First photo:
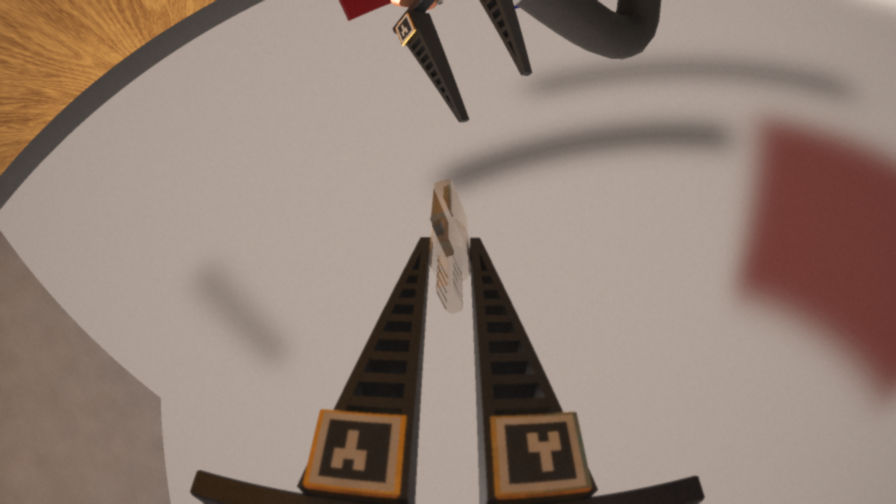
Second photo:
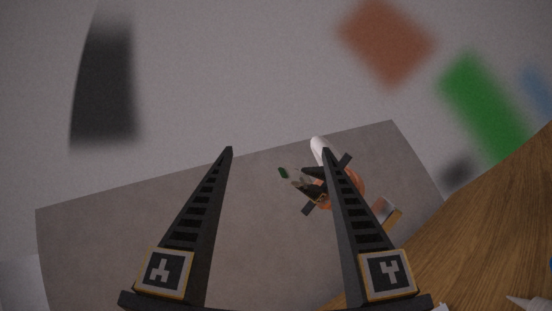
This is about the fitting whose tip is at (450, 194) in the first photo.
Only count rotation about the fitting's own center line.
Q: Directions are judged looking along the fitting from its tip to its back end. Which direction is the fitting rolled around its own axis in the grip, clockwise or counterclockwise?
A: Clockwise

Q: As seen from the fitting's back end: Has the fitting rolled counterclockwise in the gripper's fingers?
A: Yes

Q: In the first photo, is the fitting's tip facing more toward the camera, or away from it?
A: Away
